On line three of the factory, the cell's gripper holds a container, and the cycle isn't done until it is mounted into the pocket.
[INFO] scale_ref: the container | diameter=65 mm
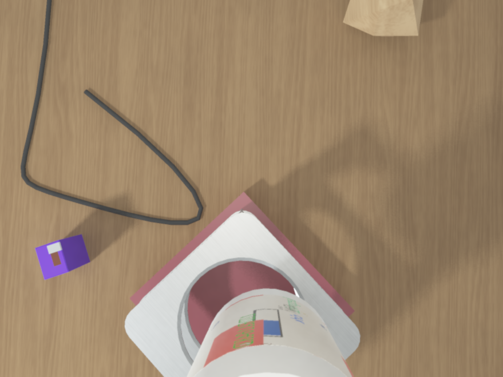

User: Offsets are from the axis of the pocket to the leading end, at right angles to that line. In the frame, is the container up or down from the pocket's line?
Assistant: It's down from the line in the frame.

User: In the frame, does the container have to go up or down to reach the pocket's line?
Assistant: It has to go up in the frame.

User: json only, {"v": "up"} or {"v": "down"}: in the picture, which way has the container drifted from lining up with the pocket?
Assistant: {"v": "down"}

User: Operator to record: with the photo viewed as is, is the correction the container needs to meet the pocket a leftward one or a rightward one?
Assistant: Leftward

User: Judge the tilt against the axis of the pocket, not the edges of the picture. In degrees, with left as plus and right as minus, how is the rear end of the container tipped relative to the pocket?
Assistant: +3°

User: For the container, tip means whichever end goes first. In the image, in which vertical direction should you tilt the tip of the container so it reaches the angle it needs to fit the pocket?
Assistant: Up

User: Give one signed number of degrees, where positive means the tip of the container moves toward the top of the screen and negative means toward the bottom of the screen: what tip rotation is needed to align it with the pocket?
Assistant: 2
